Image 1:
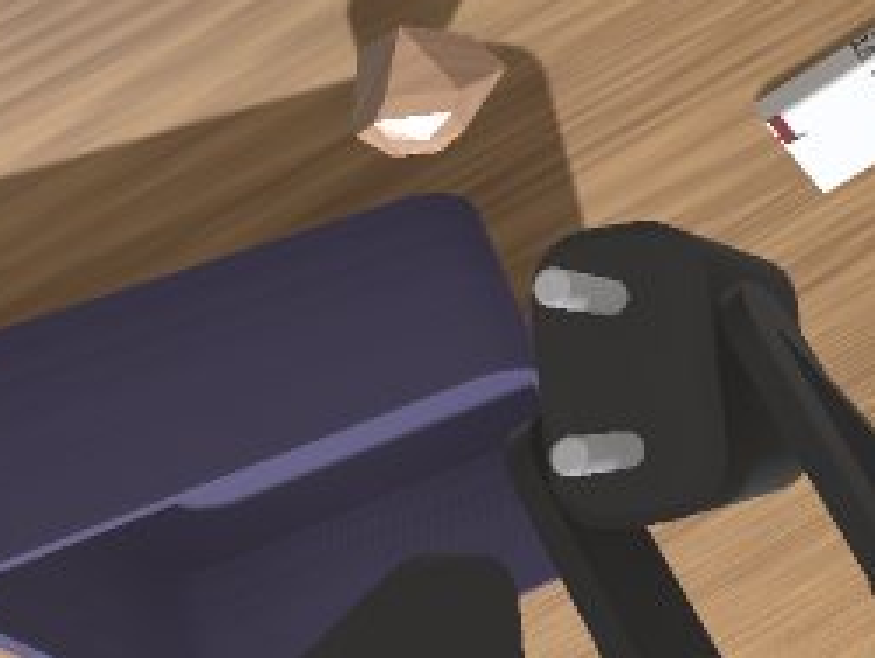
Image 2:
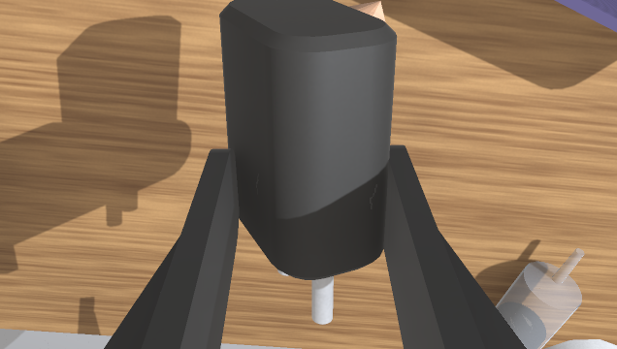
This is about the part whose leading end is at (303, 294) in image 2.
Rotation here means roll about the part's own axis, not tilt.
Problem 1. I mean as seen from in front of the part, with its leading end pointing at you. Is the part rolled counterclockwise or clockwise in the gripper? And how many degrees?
clockwise, 24°
